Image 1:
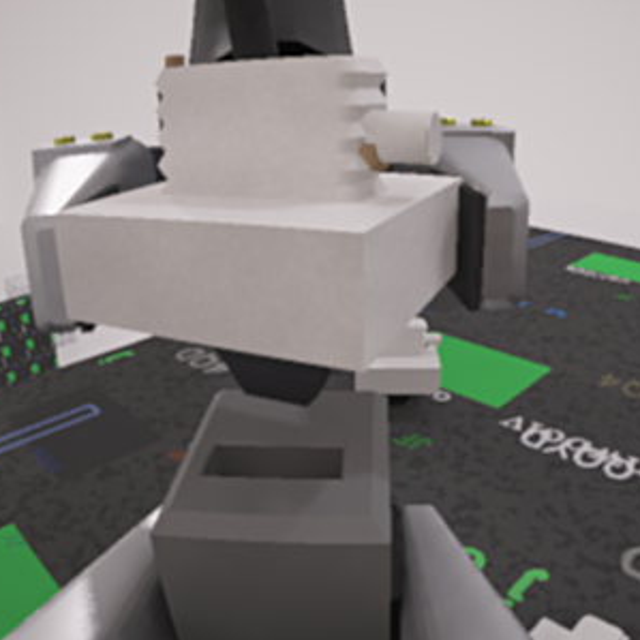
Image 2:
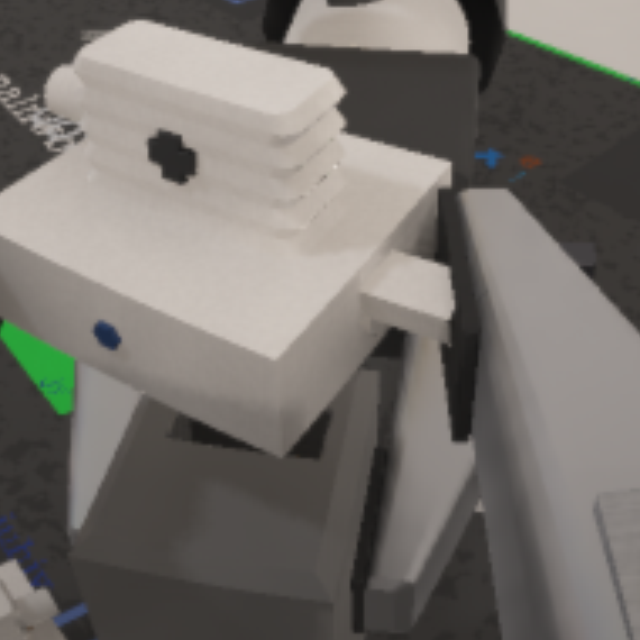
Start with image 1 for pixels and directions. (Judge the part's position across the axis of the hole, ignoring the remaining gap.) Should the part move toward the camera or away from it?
toward
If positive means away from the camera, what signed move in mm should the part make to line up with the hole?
-1.4 mm
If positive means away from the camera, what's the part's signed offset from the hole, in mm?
+1.4 mm
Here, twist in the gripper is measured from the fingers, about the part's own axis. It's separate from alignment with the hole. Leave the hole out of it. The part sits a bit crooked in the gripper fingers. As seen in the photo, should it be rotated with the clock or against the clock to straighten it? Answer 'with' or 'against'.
against
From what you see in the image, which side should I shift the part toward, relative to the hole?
The left
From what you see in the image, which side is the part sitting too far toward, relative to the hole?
The right
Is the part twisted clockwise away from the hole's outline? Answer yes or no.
Yes
